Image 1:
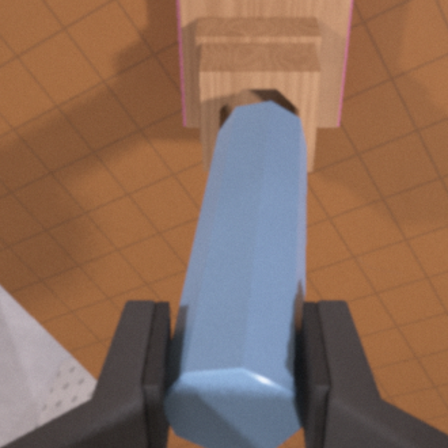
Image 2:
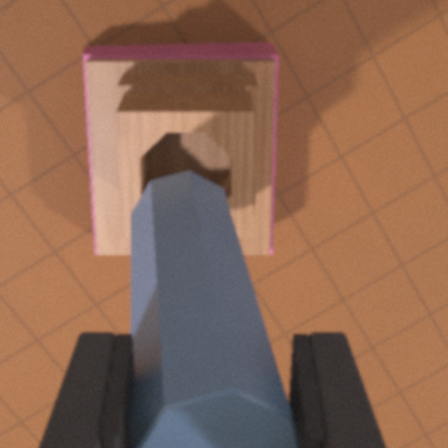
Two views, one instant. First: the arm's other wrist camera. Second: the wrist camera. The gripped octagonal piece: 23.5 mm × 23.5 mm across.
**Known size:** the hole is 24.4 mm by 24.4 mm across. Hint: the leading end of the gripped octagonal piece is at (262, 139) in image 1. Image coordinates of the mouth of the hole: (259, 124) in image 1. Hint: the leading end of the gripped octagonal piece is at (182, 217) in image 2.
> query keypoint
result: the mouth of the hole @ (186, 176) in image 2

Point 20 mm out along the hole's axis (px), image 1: (261, 160)
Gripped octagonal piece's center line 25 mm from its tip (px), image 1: (256, 191)
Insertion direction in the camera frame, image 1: [0.00, -0.60, 0.80]
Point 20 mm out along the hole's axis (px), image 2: (183, 204)
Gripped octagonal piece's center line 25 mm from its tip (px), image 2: (188, 262)
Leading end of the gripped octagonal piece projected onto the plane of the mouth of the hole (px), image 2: (184, 194)
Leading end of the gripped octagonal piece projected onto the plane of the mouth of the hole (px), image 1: (261, 110)
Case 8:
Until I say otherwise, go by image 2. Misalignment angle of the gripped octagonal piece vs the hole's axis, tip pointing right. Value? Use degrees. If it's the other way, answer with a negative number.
-5
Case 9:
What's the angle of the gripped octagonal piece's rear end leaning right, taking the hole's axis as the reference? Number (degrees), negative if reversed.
5
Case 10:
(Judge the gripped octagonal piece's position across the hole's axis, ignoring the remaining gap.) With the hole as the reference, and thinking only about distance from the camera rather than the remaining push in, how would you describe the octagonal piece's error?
Further from the camera than the target
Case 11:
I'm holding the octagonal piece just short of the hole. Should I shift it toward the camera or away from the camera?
I should shift it toward the camera.
